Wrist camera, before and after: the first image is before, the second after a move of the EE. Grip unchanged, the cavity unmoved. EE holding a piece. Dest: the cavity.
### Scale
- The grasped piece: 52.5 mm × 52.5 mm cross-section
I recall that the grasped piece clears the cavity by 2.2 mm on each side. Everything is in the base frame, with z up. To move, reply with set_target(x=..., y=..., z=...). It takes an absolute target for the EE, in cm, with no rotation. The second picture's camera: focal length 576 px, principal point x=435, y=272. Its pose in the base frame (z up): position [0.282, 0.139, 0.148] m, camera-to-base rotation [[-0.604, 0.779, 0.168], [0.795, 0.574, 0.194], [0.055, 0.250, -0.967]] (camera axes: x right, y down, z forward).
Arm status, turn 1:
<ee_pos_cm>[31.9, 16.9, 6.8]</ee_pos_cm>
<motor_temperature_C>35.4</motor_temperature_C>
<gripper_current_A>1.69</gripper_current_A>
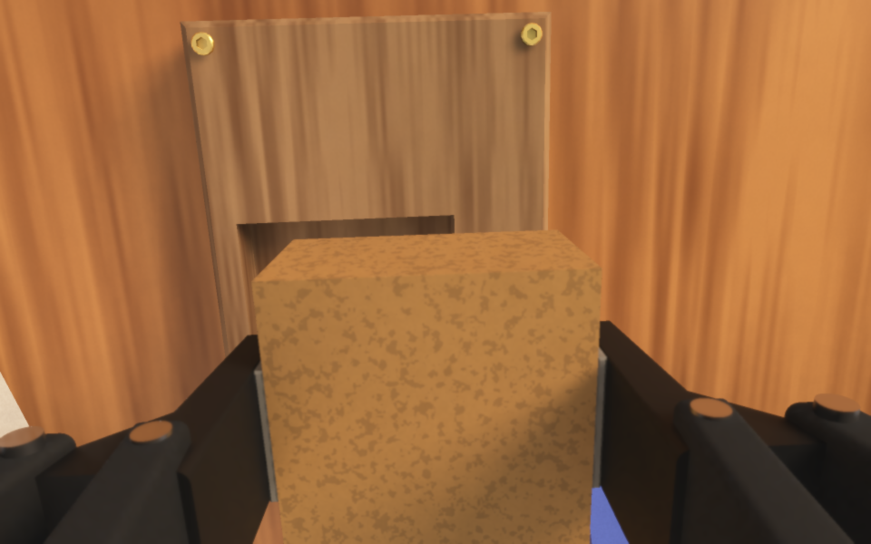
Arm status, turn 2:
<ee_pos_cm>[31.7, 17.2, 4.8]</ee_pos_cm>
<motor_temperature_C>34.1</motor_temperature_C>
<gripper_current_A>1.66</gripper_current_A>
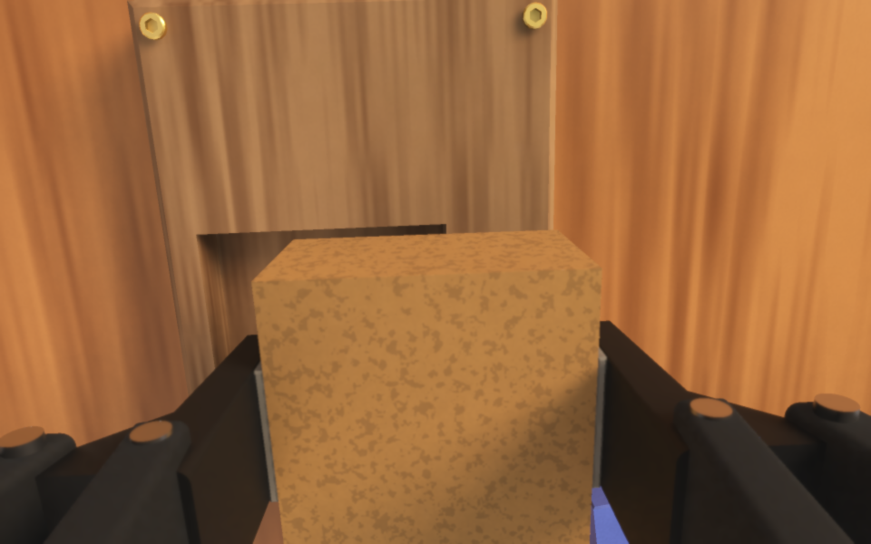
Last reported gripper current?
1.66 A
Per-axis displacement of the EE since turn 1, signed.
[-0.2, 0.3, -2.0]
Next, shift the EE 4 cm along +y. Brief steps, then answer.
Now at [31.7, 17.2, 4.8]
Move by [0.0, 4.0, 0.0]
x: 31.7 + 0.0 = 31.7
y: 17.2 + 4.0 = 21.2
z: 4.8 + 0.0 = 4.8
Answer: set_target(x=31.7, y=21.2, z=4.8)
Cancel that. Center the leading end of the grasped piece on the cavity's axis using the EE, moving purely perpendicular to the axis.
set_target(x=33.4, y=15.6, z=4.8)
